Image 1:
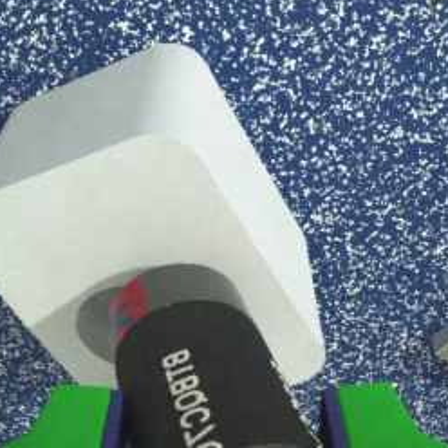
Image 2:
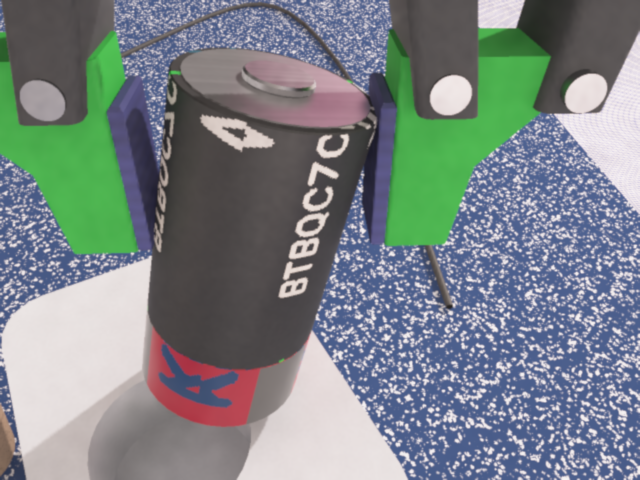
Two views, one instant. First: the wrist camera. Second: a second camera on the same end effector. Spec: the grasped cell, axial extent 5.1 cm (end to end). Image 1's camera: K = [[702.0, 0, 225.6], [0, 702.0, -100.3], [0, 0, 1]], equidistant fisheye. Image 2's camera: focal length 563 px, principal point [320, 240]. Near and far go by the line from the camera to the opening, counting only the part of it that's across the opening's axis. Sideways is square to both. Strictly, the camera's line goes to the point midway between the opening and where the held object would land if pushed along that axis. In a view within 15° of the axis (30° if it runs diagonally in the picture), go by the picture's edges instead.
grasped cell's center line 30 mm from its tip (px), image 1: [211, 420]
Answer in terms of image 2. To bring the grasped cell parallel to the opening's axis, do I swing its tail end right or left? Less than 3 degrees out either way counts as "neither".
left
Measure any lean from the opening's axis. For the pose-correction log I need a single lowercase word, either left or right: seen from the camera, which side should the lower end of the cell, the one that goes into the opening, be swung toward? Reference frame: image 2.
right
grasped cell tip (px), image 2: [221, 363]
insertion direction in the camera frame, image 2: [-0.02, 0.71, 0.71]
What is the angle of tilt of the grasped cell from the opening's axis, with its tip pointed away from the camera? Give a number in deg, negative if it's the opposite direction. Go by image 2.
-5
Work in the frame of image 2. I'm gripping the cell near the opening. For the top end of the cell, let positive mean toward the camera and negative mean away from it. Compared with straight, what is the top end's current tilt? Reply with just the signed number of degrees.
-5
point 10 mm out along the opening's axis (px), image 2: [159, 410]
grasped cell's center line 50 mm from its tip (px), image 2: [278, 83]
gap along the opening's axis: 6.4 mm
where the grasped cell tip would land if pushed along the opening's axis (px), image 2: [225, 383]
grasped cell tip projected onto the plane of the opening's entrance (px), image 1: [178, 297]
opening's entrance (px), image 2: [171, 440]
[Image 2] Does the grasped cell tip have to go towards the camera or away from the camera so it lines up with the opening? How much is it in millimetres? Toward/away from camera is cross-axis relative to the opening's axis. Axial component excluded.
towards, 7.0 mm
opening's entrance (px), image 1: [139, 330]
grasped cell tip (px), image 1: [176, 319]
